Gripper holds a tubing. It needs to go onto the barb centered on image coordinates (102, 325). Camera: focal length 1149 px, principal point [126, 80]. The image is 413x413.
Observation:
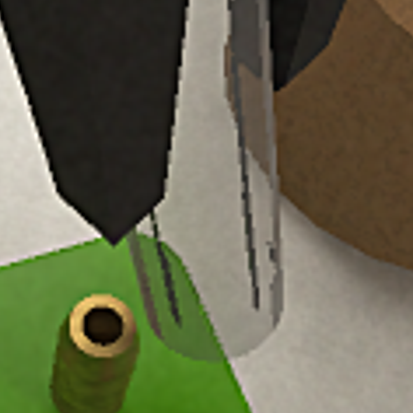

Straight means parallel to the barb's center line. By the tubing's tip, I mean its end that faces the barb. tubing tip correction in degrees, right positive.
-14
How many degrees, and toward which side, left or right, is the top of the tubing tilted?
14 degrees, left
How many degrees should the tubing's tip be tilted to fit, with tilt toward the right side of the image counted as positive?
-14°
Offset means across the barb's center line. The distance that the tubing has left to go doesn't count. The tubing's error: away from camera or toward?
Away from the camera.
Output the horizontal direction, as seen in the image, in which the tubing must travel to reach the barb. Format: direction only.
left
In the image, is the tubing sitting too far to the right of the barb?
Yes
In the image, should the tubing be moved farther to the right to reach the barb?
No
